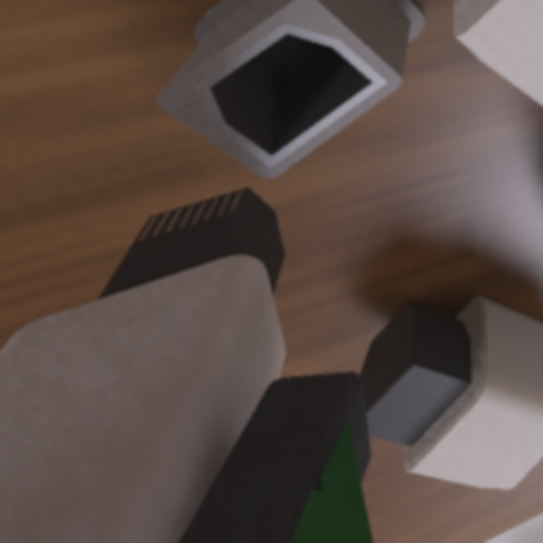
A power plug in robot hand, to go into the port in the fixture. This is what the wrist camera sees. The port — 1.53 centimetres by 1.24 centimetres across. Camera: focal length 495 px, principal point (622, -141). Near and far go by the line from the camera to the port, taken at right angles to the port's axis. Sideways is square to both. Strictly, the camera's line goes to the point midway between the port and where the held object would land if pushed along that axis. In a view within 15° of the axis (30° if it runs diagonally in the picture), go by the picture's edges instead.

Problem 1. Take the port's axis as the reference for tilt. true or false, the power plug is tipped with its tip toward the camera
false

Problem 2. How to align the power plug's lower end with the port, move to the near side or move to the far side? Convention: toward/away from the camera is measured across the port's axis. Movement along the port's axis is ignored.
near side

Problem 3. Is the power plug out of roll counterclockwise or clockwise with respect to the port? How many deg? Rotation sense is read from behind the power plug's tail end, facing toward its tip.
30° clockwise

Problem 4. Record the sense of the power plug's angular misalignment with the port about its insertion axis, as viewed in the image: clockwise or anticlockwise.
clockwise

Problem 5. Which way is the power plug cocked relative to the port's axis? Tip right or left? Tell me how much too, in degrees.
1° left

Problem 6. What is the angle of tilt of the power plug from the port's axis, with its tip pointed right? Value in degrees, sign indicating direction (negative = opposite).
-1

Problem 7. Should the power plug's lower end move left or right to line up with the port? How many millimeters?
0.6 mm right

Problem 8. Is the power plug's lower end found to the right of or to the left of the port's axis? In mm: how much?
0.6 mm left
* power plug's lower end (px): (211, 237)
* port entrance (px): (287, 90)
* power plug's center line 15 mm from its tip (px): (151, 366)
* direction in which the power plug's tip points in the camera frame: [-0.36, -0.16, 0.92]

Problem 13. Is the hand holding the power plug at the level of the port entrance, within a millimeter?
yes
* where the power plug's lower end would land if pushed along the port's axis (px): (214, 231)
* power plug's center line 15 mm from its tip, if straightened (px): (143, 379)
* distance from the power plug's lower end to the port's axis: 21.9 mm
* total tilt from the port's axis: 6°
